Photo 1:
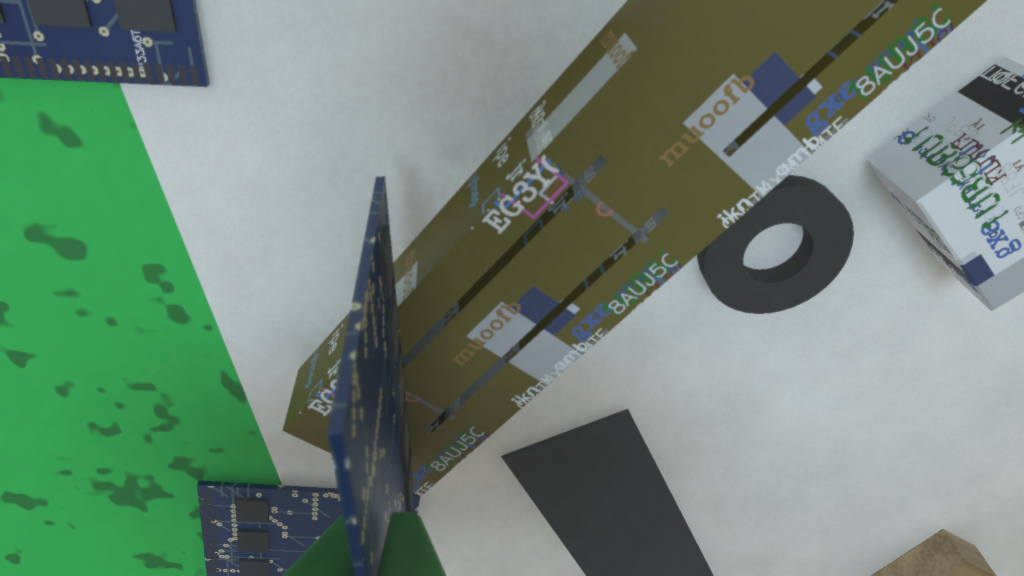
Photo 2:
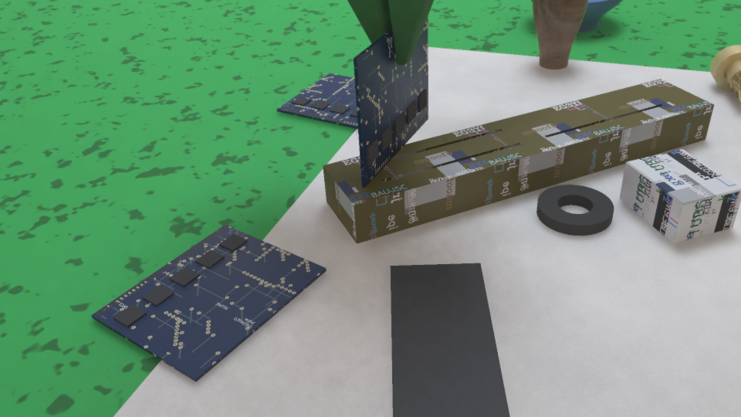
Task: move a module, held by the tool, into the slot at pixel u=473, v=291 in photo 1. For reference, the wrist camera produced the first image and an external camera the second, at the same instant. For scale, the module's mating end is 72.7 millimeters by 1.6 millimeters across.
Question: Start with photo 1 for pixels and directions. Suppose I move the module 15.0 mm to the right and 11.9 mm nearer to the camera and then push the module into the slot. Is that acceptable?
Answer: Not yet. Turn the module 40.0° clockwise, as seen from its back end. Then make that move, and push it straight in.
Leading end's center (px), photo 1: (396, 338)
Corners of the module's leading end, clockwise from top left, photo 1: (376, 183), (386, 183), (411, 454), (404, 455)
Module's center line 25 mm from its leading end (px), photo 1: (387, 428)
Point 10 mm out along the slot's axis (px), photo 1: (474, 323)
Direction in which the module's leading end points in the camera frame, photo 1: [-0.07, -0.57, 0.82]
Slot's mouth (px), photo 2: (436, 146)
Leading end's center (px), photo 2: (397, 150)
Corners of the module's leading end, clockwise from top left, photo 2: (424, 120), (427, 120), (366, 186), (363, 186)
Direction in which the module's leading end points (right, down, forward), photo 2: [0.05, 0.83, 0.55]
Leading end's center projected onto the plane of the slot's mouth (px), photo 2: (397, 151)
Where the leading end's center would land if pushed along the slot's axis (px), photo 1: (396, 337)
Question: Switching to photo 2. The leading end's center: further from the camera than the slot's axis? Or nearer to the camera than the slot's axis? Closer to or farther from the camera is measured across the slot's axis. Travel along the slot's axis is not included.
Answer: Nearer
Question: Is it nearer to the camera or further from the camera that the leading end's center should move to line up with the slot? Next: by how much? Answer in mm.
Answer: 3.7 mm further
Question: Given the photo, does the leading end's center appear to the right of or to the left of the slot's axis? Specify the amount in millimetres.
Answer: 18.8 mm left
